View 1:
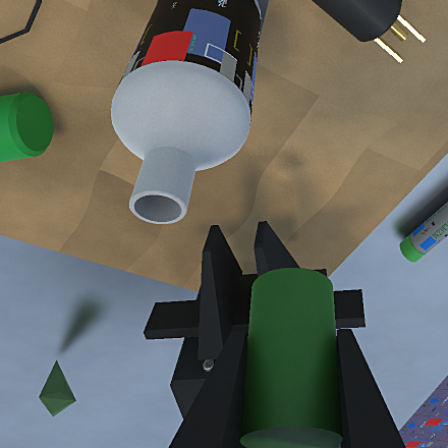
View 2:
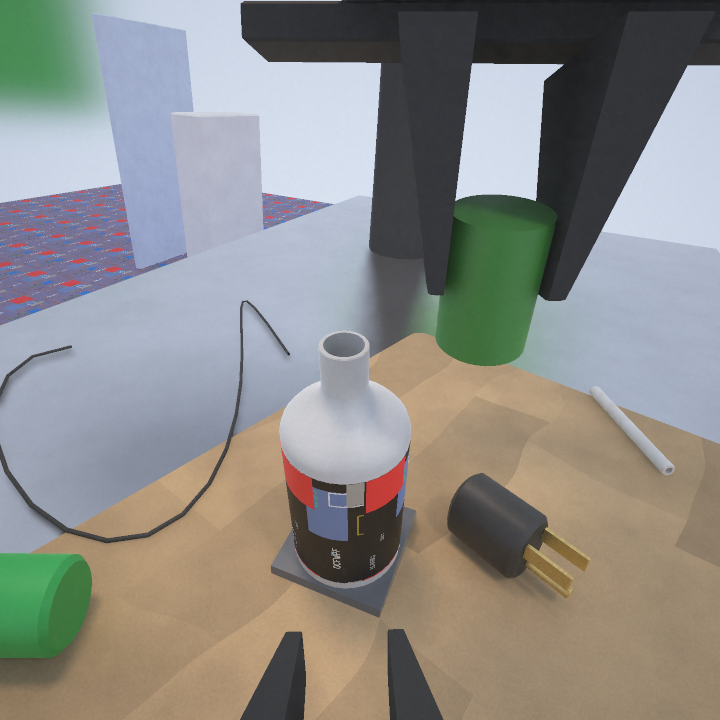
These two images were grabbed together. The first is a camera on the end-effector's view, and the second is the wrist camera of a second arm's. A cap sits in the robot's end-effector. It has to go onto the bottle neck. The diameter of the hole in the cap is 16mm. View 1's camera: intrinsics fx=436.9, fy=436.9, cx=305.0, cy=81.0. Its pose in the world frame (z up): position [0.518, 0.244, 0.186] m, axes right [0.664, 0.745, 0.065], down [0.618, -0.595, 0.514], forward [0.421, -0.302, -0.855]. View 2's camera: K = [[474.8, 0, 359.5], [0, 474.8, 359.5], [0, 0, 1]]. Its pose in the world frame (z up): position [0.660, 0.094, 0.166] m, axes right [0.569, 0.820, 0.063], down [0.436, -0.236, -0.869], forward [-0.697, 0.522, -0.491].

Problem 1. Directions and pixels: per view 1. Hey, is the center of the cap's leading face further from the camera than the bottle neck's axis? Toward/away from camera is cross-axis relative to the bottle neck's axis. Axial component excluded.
yes
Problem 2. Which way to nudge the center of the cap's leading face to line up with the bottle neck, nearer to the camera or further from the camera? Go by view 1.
nearer
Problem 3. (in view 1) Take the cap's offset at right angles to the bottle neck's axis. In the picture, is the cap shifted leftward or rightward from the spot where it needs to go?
It's shifted rightward.
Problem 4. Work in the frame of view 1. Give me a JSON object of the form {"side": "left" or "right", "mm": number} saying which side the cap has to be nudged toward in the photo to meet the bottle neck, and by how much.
{"side": "left", "mm": 36}
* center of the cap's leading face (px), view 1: (292, 287)
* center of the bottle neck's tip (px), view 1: (158, 208)
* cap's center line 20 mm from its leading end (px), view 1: (292, 378)
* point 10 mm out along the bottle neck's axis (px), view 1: (148, 244)
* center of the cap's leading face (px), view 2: (479, 340)
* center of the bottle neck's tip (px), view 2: (344, 344)
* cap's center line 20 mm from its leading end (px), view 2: (493, 262)
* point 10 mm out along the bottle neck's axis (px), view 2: (343, 314)
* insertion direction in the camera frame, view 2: [-0.01, 0.79, 0.61]
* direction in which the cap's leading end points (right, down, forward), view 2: [0.00, 0.80, 0.60]
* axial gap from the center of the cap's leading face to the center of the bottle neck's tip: 14 mm
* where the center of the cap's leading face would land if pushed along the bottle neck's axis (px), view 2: (469, 386)
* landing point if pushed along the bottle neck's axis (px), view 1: (292, 235)
